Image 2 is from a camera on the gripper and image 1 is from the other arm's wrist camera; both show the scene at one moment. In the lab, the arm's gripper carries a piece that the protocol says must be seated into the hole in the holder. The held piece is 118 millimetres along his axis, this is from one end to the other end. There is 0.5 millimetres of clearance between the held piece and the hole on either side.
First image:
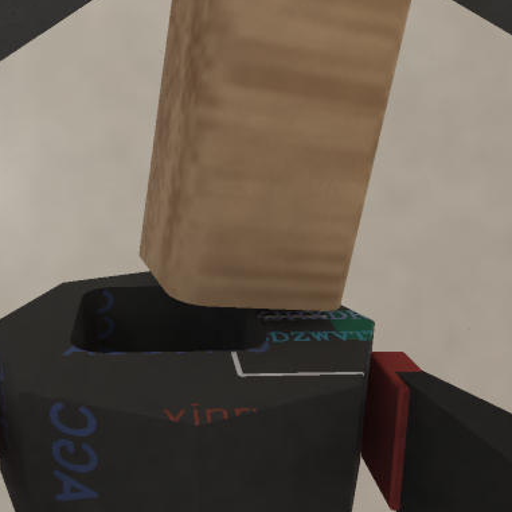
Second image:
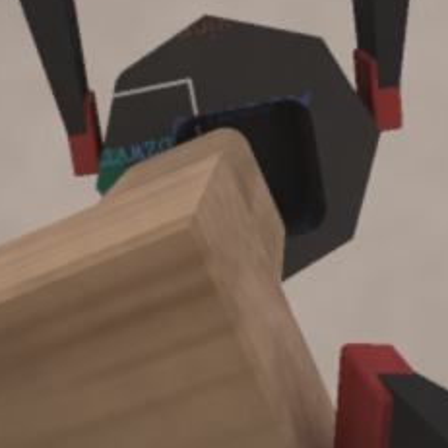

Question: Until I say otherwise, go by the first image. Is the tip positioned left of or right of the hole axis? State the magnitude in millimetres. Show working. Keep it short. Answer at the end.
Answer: Tip at [234, 277], hole at [167, 314]
Gap along the axis ≈ 5.4 mm
Pushed straight in, it lands at [233, 305]
Its miss has a component of 66.0 px right
Scale that way ≈ 5.48 px/mm
Offset = 66.0 / 5.48 = 12.0 mm
Answer: 12.0 mm right

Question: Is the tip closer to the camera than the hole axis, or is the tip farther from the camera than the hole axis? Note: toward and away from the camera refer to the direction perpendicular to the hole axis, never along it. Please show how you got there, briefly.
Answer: Tip at [234, 277], hole at [167, 314]
Gap along the axis ≈ 5.4 mm
Pushed straight in, it lands at [233, 305]
Its miss has a component of 10.4 px farther from the camera
Scale that way ≈ 1.91 px/mm
Offset = 10.4 / 1.91 = 5.4 mm
Answer: Farther

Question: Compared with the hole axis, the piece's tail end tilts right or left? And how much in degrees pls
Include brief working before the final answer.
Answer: Tip at [234, 277]
30 mm back along its center line: [263, 110]
If it were straight, that would be at [239, 108]
The difference has a component of 24.6 px right
At about 5.92 px/mm, that's 24.6 / 5.92 = 4.2 mm
Its tail end leans asin(4.2 / 30) = 8° that way, so its tip points left
Answer: 8° right

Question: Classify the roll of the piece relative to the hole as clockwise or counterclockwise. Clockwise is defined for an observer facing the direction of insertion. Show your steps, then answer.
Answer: Across its tip, its midline runs from [152, 273] to [310, 282]
Matched to the hole, that would run from [149, 267] to [316, 288]
So it's rolled about 13° counterclockwise
Answer: Counterclockwise

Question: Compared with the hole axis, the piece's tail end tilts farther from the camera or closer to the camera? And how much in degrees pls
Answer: 1° farther
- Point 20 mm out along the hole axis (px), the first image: [166, 203]
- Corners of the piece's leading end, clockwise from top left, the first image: [133, 248], [276, 258], [352, 312], [175, 305]
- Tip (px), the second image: [202, 209]
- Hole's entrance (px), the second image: [250, 176]
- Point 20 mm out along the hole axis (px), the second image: [258, 192]
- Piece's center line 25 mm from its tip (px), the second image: [189, 238]
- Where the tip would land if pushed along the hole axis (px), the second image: [201, 204]

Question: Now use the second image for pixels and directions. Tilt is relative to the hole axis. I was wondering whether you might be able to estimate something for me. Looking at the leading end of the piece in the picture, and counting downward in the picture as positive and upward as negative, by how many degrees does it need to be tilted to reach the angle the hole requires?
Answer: +2°

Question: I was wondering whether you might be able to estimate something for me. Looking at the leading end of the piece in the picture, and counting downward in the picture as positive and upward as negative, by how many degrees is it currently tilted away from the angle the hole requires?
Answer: -2°
